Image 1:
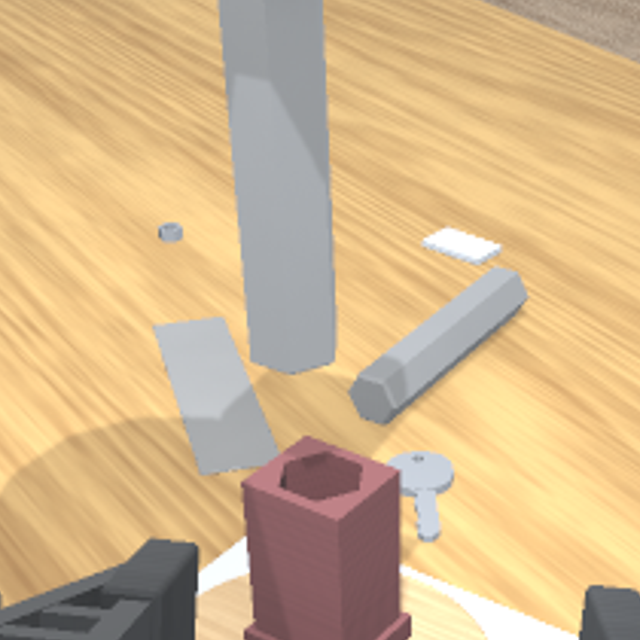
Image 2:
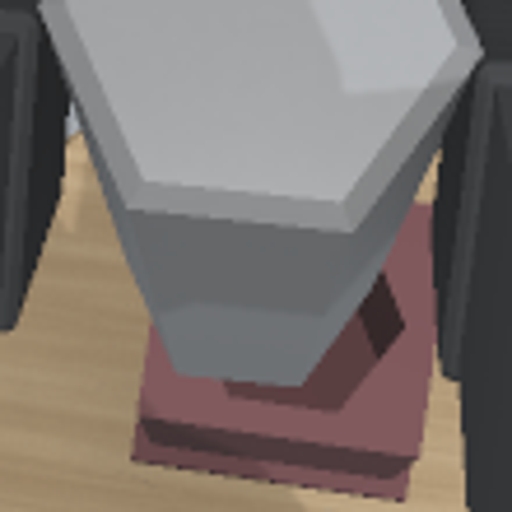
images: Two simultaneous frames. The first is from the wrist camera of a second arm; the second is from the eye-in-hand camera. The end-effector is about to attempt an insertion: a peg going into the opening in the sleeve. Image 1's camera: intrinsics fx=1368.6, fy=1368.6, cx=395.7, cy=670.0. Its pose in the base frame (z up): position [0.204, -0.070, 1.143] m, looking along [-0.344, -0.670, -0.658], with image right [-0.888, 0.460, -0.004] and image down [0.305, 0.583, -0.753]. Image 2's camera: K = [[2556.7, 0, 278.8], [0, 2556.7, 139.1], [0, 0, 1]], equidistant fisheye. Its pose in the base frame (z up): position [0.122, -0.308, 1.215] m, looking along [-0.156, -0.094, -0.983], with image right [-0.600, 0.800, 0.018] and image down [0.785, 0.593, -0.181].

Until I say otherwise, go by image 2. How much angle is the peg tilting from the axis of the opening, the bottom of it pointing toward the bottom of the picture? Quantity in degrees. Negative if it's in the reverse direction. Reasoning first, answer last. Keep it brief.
Bottom at (249, 276)
50 mm back along its center line: (253, 190)
If it were straight, that would be at (254, 180)
The difference has a component of 10.0 px toward the bottom of the picture
At about 14.79 px/mm, that's 10.0 / 14.79 = 0.7 mm
Its upper end leans asin(0.7 / 50) = 1° that way, so its bottom points toward the top of the picture
Answer: -1
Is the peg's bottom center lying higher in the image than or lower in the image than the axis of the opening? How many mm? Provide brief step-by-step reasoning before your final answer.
Bottom at (249, 276), opening at (297, 310)
Gap along the axis ≈ 30.7 mm
Pushed straight in, it lands at (247, 316)
Its miss has a component of 6.3 px toward the bottom of the picture
Scale that way ≈ 10.14 px/mm
Offset = 6.3 / 10.14 = 0.6 mm
Answer: Lower, 0.6 mm
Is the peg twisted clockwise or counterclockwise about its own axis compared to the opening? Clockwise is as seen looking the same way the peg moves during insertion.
Counterclockwise
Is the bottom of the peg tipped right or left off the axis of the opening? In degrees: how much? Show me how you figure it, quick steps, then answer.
Bottom at (249, 276)
50 mm back along its center line: (253, 190)
If it were straight, that would be at (254, 180)
The difference has a component of 1.2 px left
At about 15.0 px/mm, that's 1.2 / 15.0 = 0.1 mm
Its upper end leans asin(0.1 / 50) = 0° that way
Answer: 0°
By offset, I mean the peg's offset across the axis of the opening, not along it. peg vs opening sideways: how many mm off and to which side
4.9 mm, left
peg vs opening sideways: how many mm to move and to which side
4.9 mm, right
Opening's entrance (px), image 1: (321, 476)
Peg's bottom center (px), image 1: (294, 354)
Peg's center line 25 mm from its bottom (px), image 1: (287, 246)
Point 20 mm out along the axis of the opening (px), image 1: (317, 400)
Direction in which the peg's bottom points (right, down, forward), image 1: [0.01, 0.75, 0.67]
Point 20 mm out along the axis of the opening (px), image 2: (302, 285)
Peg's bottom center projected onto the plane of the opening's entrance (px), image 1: (301, 472)
